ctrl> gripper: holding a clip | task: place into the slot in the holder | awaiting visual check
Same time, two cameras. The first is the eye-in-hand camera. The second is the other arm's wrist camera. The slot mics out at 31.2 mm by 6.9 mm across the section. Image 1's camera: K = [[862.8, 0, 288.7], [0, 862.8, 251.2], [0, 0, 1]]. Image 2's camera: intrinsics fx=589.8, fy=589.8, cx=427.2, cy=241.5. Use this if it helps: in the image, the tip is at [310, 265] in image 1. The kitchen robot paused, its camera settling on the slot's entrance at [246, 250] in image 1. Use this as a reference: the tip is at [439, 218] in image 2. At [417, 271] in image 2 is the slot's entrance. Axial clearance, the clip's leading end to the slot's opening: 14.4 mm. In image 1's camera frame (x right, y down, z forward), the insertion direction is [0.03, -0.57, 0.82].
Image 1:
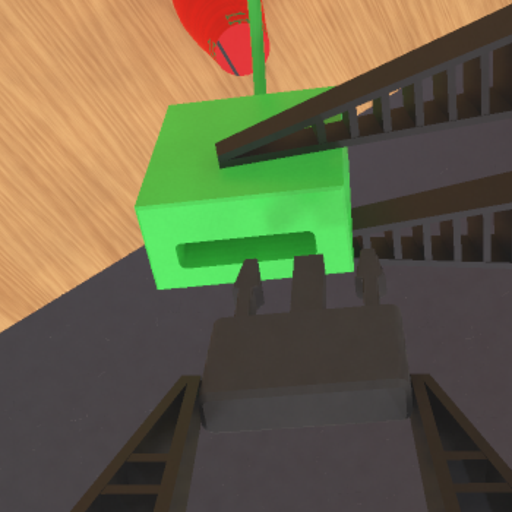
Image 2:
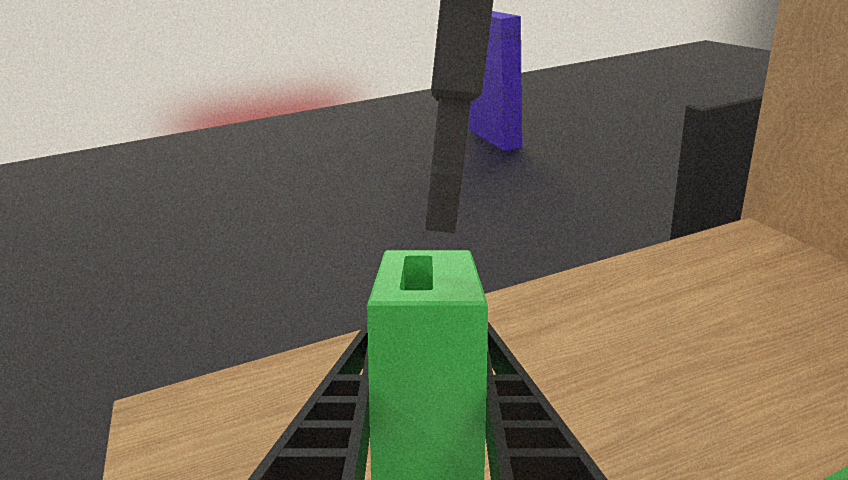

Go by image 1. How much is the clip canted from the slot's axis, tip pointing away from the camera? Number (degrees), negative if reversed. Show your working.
If it were straight, the clip would be seen about 36° from end-on
It's seen about 30° from end-on
Its tail end leans 36 - 30 = 6° toward the camera, so its tip points away from the camera
Final answer: 6

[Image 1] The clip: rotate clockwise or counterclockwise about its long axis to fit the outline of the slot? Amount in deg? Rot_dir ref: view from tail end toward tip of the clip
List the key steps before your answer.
Across its tip, its midline runs from [245, 270] to [375, 259]
Matched to the slot, that would run from [245, 271] to [375, 258]
So it's rolled about 1° clockwise
Final answer: 1° counterclockwise

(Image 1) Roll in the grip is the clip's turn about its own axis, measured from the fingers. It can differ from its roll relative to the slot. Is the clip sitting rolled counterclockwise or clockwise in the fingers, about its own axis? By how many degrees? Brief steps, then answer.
Across its tip, its midline runs from [245, 270] to [375, 259]
Square in the fingers, that would run from [244, 264] to [376, 265]
So it's rolled about 6° counterclockwise
Final answer: 6° counterclockwise

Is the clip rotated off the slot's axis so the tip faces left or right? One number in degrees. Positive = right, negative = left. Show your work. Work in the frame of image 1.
Tip at [310, 265]
30 mm back along its center line: [306, 351]
If it were straight, that would be at [307, 366]
The difference has a component of 2.6 px left
At about 5.77 px/mm, that's 2.6 / 5.77 = 0.5 mm
Its tail end leans asin(0.5 / 30) = 1° that way, so its tip points right
Final answer: 1

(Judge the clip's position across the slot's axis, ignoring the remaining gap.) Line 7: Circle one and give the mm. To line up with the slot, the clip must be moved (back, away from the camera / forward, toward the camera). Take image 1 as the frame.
Back, away from the camera, 7.6 mm

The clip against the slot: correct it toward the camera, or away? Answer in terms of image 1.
away

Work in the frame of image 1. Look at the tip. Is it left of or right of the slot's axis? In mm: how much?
13.7 mm right
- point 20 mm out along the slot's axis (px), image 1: [238, 306]
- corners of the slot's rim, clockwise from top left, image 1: [174, 244], [314, 230], [318, 256], [180, 269]
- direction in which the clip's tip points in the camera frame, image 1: [0.04, -0.48, 0.88]
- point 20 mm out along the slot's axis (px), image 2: [417, 181]
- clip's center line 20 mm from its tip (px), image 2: [451, 114]
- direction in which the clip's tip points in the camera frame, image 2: [-0.11, 0.97, 0.21]
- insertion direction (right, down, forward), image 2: [0.00, 0.98, 0.20]
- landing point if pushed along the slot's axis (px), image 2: [439, 289]
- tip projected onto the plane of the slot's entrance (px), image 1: [310, 226]

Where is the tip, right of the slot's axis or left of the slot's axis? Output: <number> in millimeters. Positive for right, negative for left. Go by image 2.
4.6

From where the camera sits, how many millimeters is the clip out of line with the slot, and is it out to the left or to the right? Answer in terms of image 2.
4.6 mm, to the right
